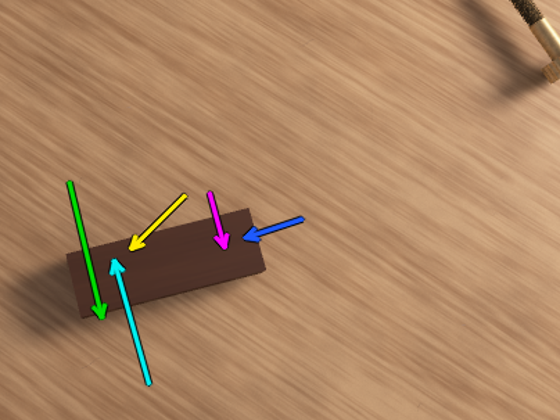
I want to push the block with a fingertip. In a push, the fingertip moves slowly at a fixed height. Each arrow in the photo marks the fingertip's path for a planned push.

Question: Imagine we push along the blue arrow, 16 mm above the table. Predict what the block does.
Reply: It slides along with almost no turn.
